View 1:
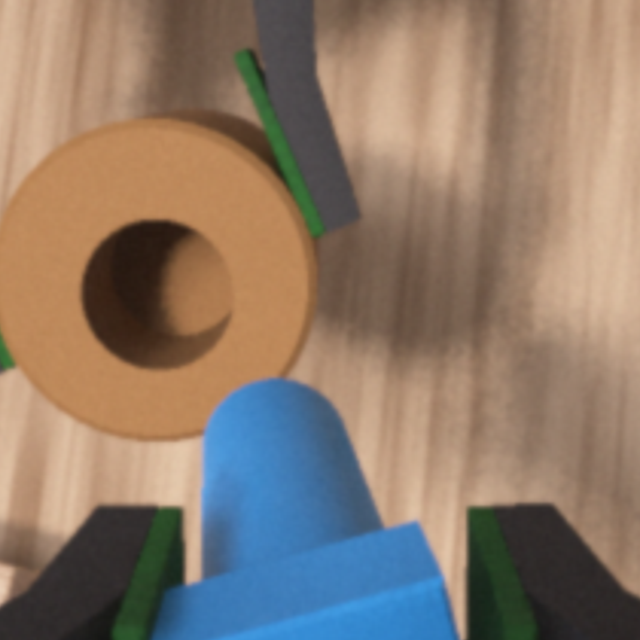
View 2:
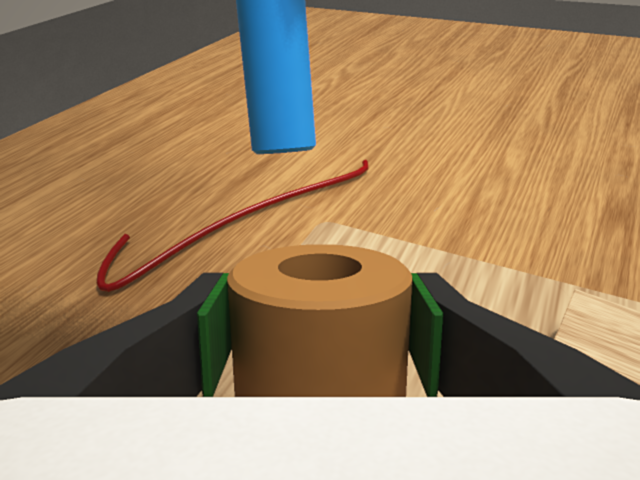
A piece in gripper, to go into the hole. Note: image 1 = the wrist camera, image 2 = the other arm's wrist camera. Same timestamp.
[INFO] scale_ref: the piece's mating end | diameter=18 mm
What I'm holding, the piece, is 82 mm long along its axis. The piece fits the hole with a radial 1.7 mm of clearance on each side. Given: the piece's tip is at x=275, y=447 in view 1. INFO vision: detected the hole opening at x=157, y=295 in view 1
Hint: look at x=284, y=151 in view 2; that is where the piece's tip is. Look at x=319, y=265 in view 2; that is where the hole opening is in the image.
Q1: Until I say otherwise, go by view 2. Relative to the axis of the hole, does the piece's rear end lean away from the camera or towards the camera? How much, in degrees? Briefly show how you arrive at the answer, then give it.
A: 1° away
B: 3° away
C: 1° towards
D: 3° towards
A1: Leading end at x=284, y=151
30 mm back along its center line: x=274, y=37
If it were straight, that would be at x=281, y=36
The difference has a component of 0.8 px away from the camera
At about 0.58 px/mm, that's 0.8 / 0.58 = 1.4 mm
Its rear end leans asin(1.4 / 30) = 3° that way, so its leading end points towards the camera
=> B
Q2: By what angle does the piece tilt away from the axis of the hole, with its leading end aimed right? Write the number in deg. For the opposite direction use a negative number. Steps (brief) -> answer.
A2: Leading end at x=284, y=151
30 mm back along its center line: x=274, y=37
If it were straight, that would be at x=281, y=36
The difference has a component of 7.7 px left
At about 3.78 px/mm, that's 7.7 / 3.78 = 2.0 mm
Its rear end leans asin(2.0 / 30) = 4° that way, so its leading end points right
=> 4
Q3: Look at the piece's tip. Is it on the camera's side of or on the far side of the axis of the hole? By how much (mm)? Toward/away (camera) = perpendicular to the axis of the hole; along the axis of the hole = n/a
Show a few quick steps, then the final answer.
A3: Leading end at x=284, y=151, hole at x=319, y=265
Gap along the axis ≈ 26.9 mm
Pushed straight in, it lands at x=286, y=243
Its miss has a component of 22.4 px away from the camera
Scale that way ≈ 1.07 px/mm
Offset = 22.4 / 1.07 = 20.9 mm
=> 20.9 mm to the far side
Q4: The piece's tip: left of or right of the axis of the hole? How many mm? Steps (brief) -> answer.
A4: Leading end at x=284, y=151, hole at x=319, y=265
Gap along the axis ≈ 26.9 mm
Pushed straight in, it lands at x=286, y=243
Its miss has a component of 32.8 px left
Scale that way ≈ 3.64 px/mm
Offset = 32.8 / 3.64 = 9.0 mm
=> 9.0 mm left
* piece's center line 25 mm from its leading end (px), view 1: x=286, y=508
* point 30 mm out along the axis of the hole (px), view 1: x=128, y=332
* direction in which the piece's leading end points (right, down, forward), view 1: [-0.09, -0.22, 0.97]
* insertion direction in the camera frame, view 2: [0.00, 0.96, 0.27]
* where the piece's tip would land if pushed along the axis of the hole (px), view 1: x=281, y=400
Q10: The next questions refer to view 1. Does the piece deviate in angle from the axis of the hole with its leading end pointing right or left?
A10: left
